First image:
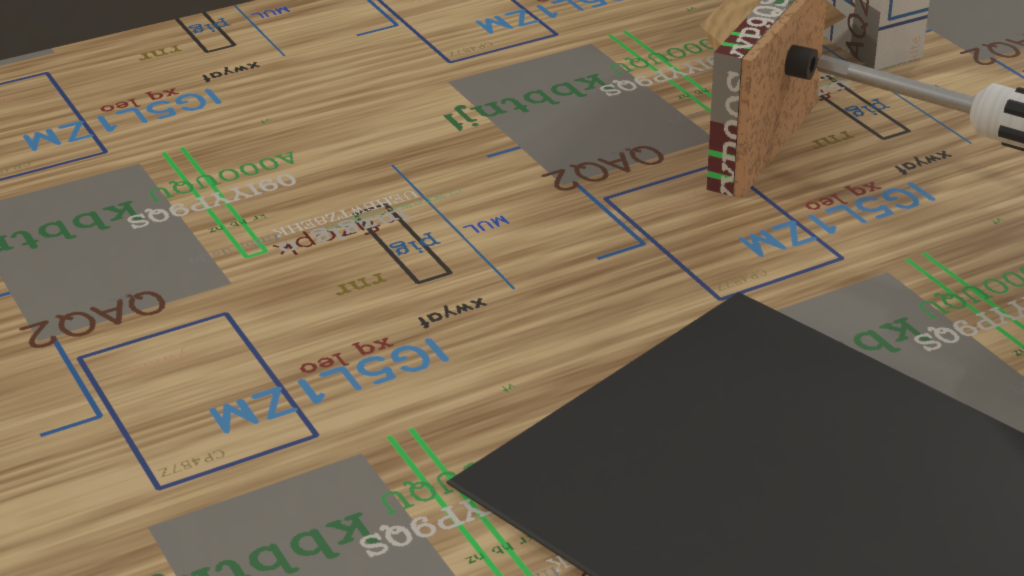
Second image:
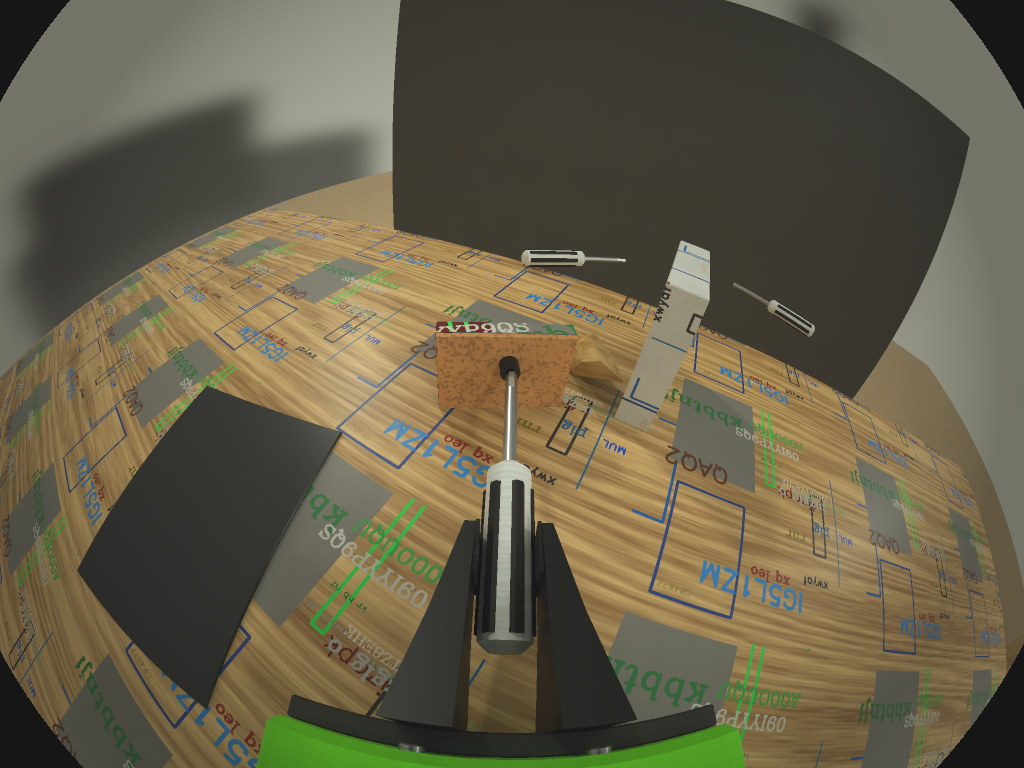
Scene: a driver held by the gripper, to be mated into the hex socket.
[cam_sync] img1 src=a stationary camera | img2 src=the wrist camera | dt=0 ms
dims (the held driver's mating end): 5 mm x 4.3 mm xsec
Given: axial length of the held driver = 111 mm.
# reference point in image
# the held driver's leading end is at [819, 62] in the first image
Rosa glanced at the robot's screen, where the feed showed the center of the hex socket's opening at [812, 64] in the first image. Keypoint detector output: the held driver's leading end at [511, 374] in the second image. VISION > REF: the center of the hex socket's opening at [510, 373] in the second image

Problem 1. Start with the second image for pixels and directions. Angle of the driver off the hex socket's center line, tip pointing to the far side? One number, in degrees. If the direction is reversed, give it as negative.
2
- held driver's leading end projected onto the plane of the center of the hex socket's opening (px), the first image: [813, 61]
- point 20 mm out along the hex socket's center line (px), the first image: [878, 78]
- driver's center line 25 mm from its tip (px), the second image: [510, 416]
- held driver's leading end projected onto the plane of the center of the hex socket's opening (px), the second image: [511, 371]
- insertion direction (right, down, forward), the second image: [-0.11, -0.66, 0.74]
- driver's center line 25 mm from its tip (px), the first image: [898, 84]
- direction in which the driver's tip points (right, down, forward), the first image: [-0.82, -0.31, 0.48]

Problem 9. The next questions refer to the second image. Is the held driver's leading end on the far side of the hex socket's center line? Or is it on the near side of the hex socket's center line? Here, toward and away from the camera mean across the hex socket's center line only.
near side

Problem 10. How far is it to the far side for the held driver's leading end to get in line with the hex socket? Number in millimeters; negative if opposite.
1.0

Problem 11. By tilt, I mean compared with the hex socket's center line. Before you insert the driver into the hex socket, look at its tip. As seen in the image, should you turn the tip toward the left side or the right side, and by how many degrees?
The left side, 7 degrees

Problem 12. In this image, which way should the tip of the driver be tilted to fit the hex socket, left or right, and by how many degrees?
Left, 7 degrees
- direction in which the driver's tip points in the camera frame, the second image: [0.02, -0.65, 0.76]
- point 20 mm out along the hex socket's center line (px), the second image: [515, 406]

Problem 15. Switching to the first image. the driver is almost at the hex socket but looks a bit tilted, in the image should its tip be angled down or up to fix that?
its tip should be angled down.

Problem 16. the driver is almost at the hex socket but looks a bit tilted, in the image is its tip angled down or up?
its tip is angled up.
